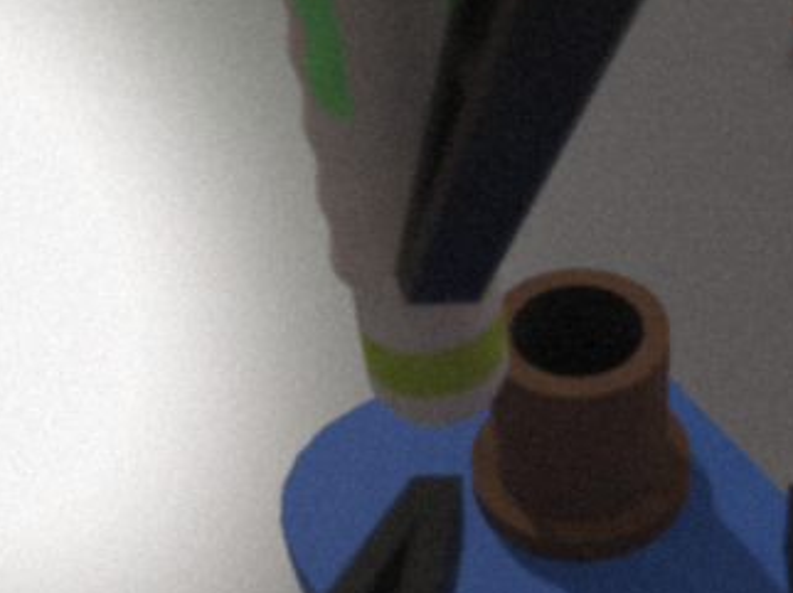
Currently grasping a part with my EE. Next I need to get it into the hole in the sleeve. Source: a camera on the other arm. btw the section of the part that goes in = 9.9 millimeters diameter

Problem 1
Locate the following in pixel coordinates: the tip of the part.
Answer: (441, 388)

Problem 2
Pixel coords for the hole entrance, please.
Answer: (577, 329)

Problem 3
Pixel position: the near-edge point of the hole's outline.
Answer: (583, 377)

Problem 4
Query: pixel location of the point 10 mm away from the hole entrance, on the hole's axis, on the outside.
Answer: (574, 229)

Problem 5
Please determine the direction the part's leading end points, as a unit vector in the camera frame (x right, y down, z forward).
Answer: [0.03, 0.78, 0.63]

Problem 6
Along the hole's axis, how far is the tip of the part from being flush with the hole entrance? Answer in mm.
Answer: 2 mm

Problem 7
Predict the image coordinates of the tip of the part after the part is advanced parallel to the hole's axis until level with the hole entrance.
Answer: (443, 405)

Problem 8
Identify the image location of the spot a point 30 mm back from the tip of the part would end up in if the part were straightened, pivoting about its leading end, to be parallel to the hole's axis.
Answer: (399, 30)

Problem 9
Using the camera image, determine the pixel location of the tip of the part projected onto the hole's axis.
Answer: (576, 312)

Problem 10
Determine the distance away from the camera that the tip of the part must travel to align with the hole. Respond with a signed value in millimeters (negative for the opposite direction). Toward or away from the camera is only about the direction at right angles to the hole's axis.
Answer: +7

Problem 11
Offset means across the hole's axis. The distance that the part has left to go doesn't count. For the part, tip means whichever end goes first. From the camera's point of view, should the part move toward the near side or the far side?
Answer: Toward the far side.

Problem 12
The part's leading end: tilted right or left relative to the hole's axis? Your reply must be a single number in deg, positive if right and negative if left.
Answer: +1.6

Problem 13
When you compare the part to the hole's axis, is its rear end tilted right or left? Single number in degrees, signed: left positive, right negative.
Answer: +1.6

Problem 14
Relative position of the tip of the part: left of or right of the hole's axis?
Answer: Left

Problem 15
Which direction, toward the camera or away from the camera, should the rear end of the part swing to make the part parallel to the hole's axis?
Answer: Toward

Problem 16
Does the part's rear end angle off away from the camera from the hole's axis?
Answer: Yes
